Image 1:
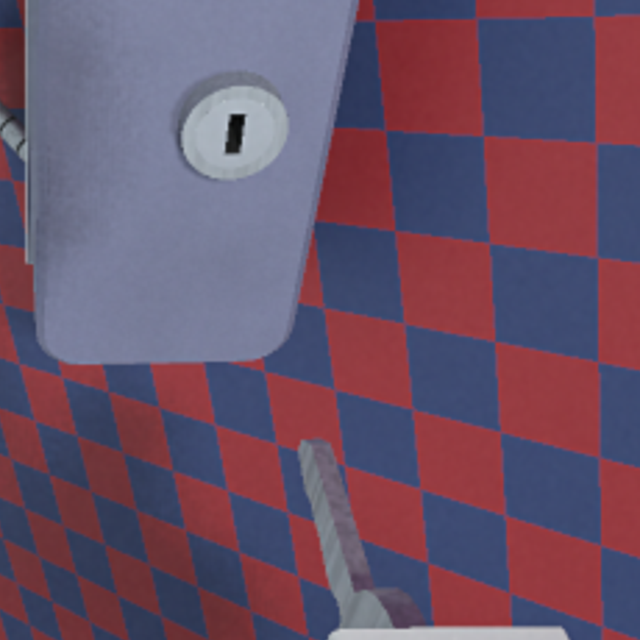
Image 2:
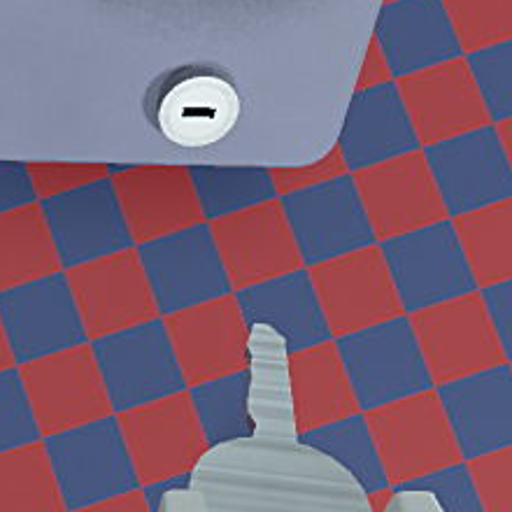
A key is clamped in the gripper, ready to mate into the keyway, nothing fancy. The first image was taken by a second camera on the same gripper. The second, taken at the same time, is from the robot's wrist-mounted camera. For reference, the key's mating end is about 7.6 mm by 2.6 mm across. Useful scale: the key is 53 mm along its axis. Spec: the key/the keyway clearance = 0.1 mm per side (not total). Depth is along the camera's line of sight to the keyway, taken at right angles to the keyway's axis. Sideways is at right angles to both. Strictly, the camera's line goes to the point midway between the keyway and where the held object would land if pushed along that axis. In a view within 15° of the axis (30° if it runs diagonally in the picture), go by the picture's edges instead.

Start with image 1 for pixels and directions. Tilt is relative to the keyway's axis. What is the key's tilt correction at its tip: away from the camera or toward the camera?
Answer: The tip needs 7° away from the camera.

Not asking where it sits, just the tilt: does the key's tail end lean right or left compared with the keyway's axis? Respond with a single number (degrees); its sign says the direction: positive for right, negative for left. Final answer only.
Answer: 1
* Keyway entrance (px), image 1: (234, 134)
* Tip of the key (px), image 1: (309, 444)
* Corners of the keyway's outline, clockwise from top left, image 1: (229, 114), (245, 113), (240, 153), (224, 154)
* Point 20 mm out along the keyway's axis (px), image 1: (252, 199)
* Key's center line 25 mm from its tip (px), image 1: (356, 605)
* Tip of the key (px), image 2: (259, 328)
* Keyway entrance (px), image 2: (198, 112)
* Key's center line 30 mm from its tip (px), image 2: (272, 466)
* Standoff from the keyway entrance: 0.0765 m
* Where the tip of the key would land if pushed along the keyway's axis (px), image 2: (198, 108)
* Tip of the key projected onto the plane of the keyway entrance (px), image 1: (229, 134)
